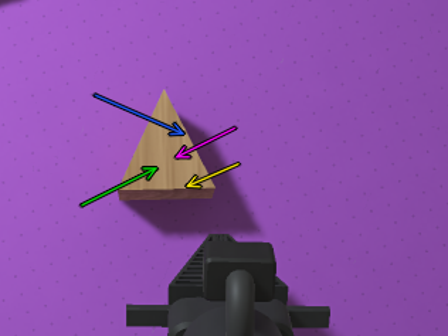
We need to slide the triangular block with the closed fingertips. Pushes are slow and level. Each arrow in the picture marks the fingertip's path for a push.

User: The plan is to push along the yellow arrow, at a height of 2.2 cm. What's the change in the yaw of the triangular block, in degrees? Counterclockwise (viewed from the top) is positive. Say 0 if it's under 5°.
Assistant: -38
